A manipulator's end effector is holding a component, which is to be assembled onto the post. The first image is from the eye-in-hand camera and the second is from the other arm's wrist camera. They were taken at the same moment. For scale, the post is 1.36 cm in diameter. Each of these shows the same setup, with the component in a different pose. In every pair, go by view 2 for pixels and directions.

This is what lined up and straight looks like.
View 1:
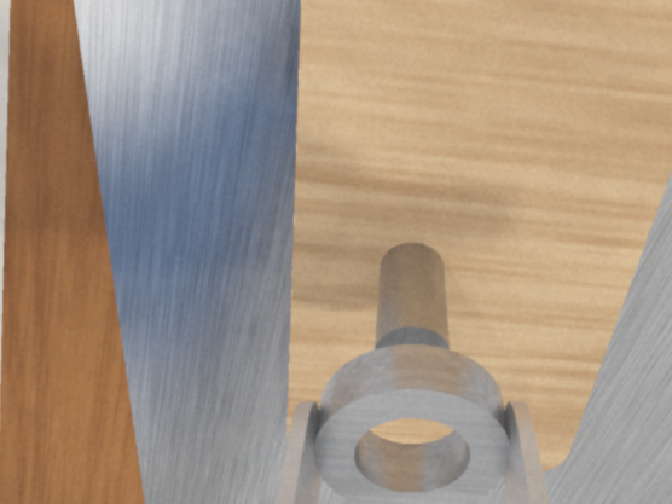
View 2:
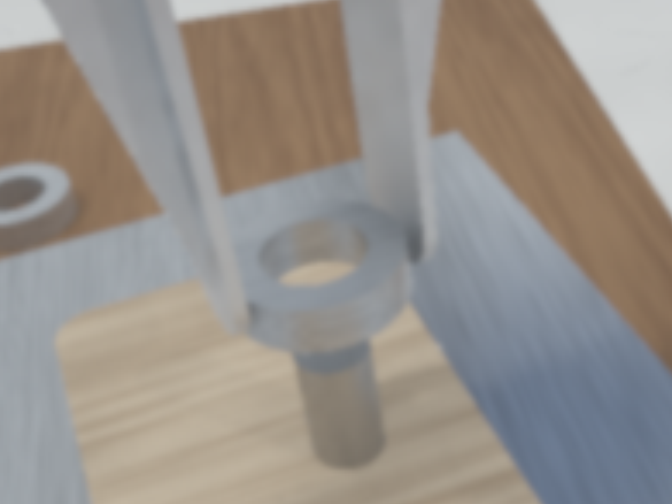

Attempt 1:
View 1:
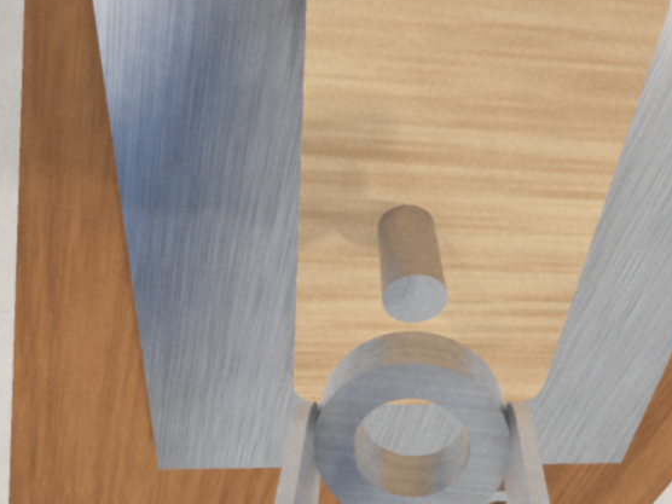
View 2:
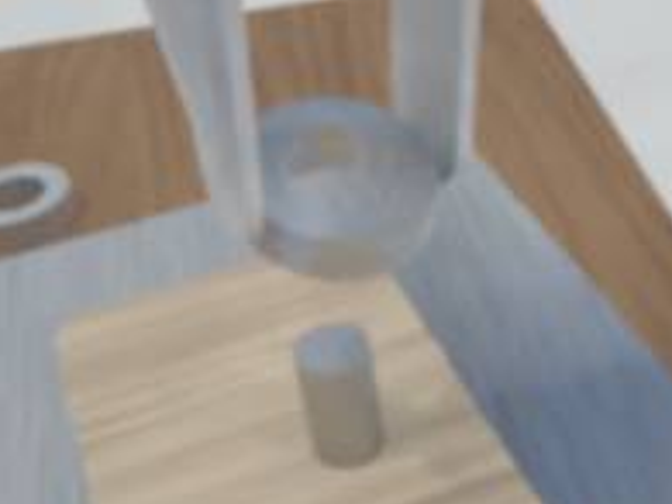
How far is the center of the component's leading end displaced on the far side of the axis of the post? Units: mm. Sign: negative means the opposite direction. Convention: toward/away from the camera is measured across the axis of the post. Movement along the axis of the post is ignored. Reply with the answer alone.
-3.2

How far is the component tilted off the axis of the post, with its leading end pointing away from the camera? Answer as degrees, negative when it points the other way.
13.2

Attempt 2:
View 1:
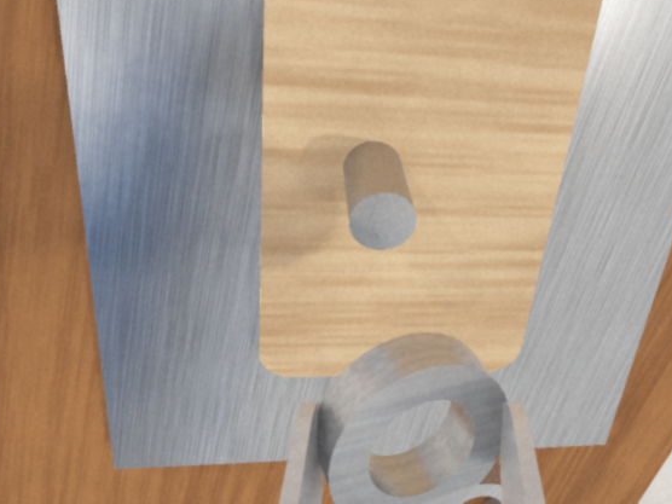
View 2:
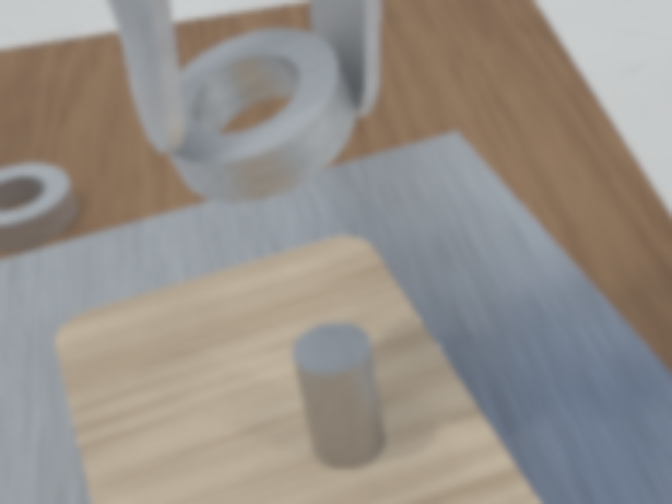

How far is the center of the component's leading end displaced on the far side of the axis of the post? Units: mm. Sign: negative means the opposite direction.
14.3

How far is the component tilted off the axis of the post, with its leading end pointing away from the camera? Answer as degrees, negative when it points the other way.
9.5

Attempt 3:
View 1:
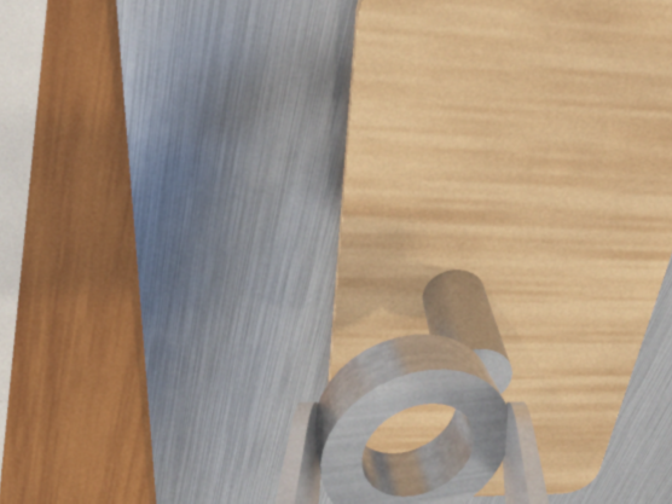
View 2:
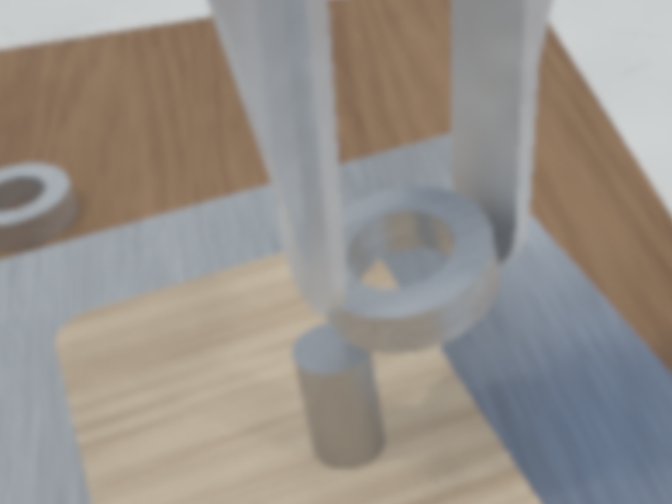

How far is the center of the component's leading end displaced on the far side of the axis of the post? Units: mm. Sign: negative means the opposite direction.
0.7

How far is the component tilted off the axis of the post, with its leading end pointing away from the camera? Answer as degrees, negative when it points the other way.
7.3

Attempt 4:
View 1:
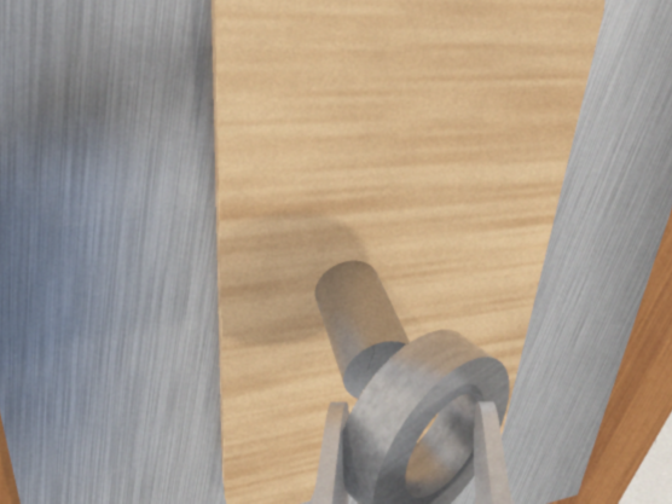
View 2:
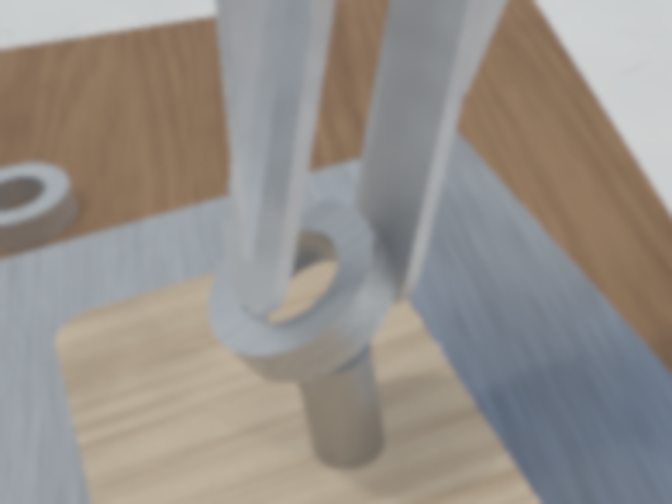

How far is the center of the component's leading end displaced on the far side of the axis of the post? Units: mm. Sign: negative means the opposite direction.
-1.3

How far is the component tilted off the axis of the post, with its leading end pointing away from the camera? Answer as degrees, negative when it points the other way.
9.2
